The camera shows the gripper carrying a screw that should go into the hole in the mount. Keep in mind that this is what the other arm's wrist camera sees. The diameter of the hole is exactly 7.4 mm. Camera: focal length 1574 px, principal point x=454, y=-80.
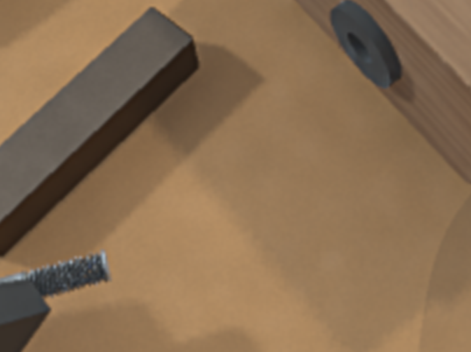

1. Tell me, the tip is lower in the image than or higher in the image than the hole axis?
Lower
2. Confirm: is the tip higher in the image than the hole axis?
No
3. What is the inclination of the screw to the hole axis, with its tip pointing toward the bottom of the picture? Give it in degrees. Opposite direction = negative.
21.1
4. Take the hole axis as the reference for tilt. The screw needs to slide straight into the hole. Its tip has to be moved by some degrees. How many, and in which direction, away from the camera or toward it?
10.0 degrees, away from the camera.
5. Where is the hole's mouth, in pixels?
x=359, y=48
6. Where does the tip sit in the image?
x=107, y=265
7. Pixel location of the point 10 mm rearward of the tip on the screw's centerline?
x=51, y=280
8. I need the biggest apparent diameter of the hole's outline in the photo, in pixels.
38
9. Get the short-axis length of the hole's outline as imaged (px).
11
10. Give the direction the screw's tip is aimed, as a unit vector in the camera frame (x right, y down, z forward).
[0.95, -0.24, 0.19]
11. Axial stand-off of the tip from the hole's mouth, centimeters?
6.11 cm
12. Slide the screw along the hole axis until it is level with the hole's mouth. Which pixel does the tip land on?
x=374, y=71
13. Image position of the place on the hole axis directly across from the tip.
x=91, y=240
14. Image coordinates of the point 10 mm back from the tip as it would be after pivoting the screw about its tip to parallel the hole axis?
x=59, y=300
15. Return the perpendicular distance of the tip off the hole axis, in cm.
0.54
